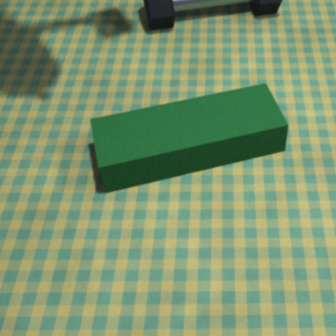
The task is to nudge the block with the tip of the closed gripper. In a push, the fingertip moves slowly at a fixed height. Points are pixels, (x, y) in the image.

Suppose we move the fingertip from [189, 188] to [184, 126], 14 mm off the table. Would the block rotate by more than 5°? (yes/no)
yes
